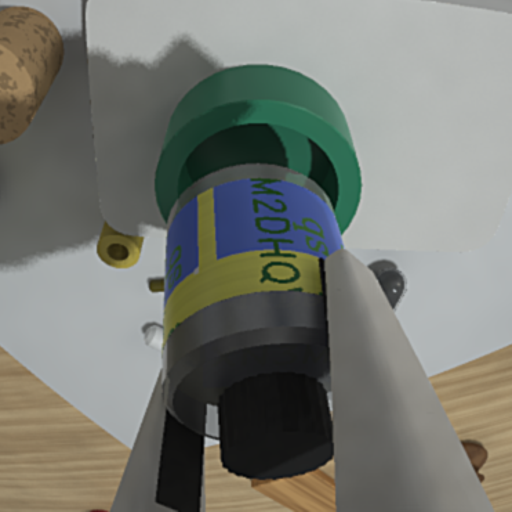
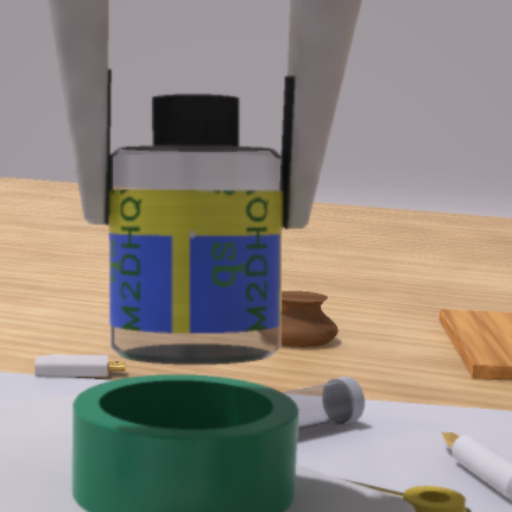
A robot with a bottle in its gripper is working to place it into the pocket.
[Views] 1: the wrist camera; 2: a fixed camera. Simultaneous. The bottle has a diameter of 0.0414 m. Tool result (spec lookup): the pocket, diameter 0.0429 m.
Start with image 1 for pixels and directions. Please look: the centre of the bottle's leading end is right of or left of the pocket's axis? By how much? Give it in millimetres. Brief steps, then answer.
Leading end at [250, 227], pocket at [258, 194]
Gap along the axis ≈ 12.7 mm
Pushed straight in, it lands at [251, 197]
Its miss has a component of 6.9 px left
Scale that way ≈ 3.78 px/mm
Offset = 6.9 / 3.78 = 1.8 mm
Answer: left, 1.8 mm

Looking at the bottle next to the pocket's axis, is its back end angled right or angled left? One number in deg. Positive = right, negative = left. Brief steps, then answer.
Leading end at [250, 227]
50 mm back along its center line: [272, 404]
If it were straight, that would be at [248, 396]
The difference has a component of 24.2 px right
At about 5.41 px/mm, that's 24.2 / 5.41 = 4.5 mm
Its back end leans asin(4.5 / 50) = 5° that way, so its leading end points left
Answer: 5

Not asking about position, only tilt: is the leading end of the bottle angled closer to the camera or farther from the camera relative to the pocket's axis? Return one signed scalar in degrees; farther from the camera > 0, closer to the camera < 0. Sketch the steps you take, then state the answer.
Leading end at [250, 227]
50 mm back along its center line: [272, 404]
If it were straight, that would be at [248, 396]
The difference has a component of 8.8 px farther from the camera
At about 2.96 px/mm, that's 8.8 / 2.96 = 3.0 mm
Its back end leans asin(3.0 / 50) = 3° that way, so its leading end points closer to the camera
Answer: -3

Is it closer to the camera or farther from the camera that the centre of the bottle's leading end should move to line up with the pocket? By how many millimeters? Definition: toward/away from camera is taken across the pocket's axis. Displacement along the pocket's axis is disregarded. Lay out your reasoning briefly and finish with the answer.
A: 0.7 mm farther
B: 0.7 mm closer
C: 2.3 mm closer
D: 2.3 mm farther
Image 1: leading end at [250, 227], pocket at [258, 194]
Image 2: leading end at [195, 353], pocket at [186, 403]
Let g be the gap along the axis, d the offset away from image 1's camera, and s the offset to the right in image 1
s ≈ -1.8 mm
In image 1 it looks 8.0 mm out along the axis: 0.58 g + 0.81 d + 0.01 s = 8.0
In image 2 it looks 12.1 mm out along the axis: 0.96 g + 0.21 d + 0.18 s = 12.1
Solving: g = 12.8 mm, d = 0.7 mm
Answer: B

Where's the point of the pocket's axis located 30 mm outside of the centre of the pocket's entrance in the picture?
[258, 272]

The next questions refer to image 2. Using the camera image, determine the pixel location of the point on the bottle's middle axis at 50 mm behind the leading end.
[195, 146]

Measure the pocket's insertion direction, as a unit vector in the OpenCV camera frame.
[-0.04, 0.98, 0.20]

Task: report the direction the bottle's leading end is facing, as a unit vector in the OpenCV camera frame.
[0.00, 0.99, 0.10]

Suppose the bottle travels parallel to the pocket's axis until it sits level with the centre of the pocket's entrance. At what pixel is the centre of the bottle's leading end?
[194, 403]
